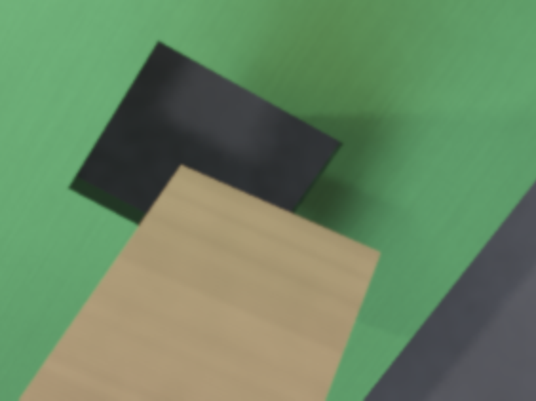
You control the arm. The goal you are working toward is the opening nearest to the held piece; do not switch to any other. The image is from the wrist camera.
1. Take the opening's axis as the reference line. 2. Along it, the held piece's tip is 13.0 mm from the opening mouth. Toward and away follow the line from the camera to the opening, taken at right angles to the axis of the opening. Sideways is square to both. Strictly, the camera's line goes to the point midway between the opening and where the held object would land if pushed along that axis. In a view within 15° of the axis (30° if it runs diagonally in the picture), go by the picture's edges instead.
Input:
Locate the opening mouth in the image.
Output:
[203, 166]
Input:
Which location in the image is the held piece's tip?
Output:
[248, 285]
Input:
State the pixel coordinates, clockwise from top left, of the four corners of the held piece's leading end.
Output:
[188, 170], [372, 251], [304, 393], [129, 318]
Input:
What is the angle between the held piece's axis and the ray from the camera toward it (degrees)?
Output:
39.5 degrees
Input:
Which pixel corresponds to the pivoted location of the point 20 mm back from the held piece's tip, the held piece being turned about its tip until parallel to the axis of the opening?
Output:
[208, 396]
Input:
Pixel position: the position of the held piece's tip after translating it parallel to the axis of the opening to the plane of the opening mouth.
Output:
[270, 225]
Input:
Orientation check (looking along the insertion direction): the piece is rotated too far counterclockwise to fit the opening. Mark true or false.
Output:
True
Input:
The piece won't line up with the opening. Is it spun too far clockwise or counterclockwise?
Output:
It's spun 9.4° too far counterclockwise.
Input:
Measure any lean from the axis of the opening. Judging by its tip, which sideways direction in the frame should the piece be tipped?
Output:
Left
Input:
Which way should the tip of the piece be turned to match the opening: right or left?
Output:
Left
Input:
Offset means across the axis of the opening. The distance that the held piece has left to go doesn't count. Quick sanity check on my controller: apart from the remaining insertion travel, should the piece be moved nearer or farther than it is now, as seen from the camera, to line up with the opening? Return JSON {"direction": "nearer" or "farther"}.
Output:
{"direction": "nearer"}
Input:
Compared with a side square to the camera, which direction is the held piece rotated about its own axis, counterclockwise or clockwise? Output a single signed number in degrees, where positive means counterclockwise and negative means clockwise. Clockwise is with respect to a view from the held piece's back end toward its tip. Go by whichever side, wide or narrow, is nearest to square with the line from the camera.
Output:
+3.0
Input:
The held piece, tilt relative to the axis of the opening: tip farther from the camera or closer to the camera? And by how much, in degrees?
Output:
farther, 0.9 degrees
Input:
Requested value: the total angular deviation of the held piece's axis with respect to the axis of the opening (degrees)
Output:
5.1 degrees
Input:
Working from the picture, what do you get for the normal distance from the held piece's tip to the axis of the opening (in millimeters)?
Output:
12.5 mm
